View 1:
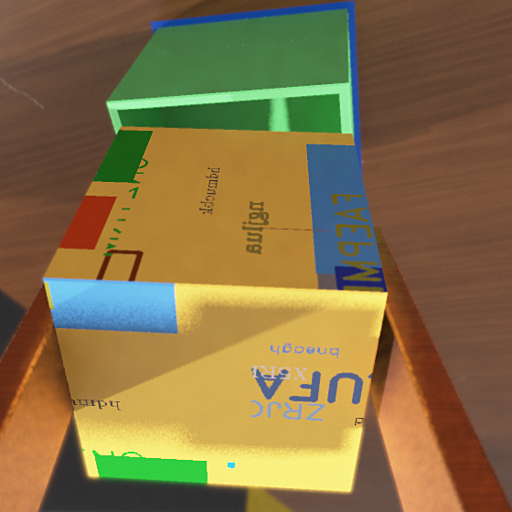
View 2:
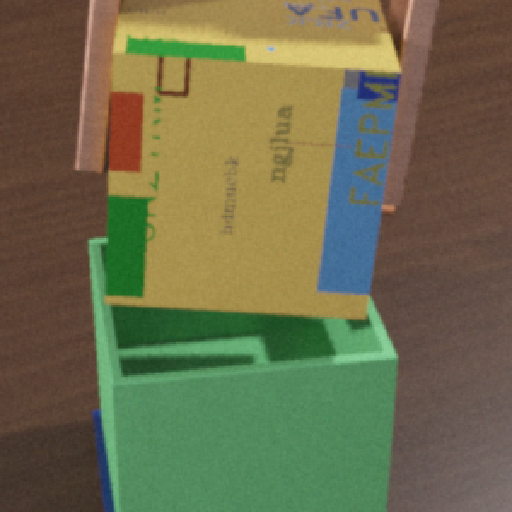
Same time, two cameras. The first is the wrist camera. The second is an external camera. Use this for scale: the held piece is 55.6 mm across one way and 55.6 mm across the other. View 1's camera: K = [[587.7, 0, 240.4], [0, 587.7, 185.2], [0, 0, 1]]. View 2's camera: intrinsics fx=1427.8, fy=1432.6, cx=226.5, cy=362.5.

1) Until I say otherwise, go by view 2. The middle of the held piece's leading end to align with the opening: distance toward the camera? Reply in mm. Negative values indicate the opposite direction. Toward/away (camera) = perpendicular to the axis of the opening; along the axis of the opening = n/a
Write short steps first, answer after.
View 2: leading end at x=234, y=251, opening at x=233, y=293
View 1: leading end at x=235, y=223, opening at x=240, y=194
Let g be the gap along the axis, d the offset away from view 2's camera, and s the offset to the right in view 2
s ≈ 0.2 mm
In view 2 it looks 9.6 mm out along the axis: 0.85 g + 0.53 d = 9.6
In view 1 it looks 7.8 mm out along the axis: 0.6 g - 0.79 d - 0.14 s = 7.8
Solving: g = 11.9 mm, d = -0.9 mm
Answer: -0.9
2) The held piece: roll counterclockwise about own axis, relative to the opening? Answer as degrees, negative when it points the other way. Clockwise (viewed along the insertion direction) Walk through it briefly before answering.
Across its leading end, its midline runs from x=112, y=244 to x=354, y=259
Matched to the opening, that would run from x=112, y=252 to x=351, y=250
So it's rolled about 9° clockwise
Answer: -9
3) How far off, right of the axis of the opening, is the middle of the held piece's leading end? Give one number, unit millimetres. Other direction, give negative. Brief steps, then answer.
Leading end at x=234, y=251, opening at x=233, y=293
Gap along the axis ≈ 11.9 mm
Pushed straight in, it lands at x=234, y=295
Its miss has a component of 0.9 px right
Scale that way ≈ 4.28 px/mm
Offset = 0.9 / 4.28 = 0.2 mm
Answer: 0.2
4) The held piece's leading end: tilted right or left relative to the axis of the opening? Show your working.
Leading end at x=234, y=251
50 mm back along its center line: x=252, y=39
If it were straight, that would be at x=232, y=43
The difference has a component of 19.3 px right
At about 4.77 px/mm, that's 19.3 / 4.77 = 4.0 mm
Its back end leans asin(4.0 / 50) = 5° that way, so its leading end points left
Answer: Left
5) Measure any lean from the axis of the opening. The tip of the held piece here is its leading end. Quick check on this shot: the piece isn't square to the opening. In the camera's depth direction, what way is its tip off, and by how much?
Toward the camera, 3°
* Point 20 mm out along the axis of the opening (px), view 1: x=229, y=240
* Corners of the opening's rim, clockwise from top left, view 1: x=116, y=109, x=339, y=93, x=350, y=269, x=165, y=271
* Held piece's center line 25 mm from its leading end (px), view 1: x=228, y=287
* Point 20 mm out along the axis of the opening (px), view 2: x=232, y=218
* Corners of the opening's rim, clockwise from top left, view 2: x=99, y=242, x=327, y=223, x=384, y=351, x=122, y=376
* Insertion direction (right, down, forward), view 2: [0.01, 0.82, 0.57]
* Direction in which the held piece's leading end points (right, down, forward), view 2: [-0.07, 0.85, 0.53]
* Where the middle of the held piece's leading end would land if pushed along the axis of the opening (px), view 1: x=241, y=196
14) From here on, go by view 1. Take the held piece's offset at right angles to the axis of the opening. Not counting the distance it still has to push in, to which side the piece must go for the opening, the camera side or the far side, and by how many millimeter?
To the camera side, 0.8 mm.
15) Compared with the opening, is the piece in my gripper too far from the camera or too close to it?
It's too far from the camera.
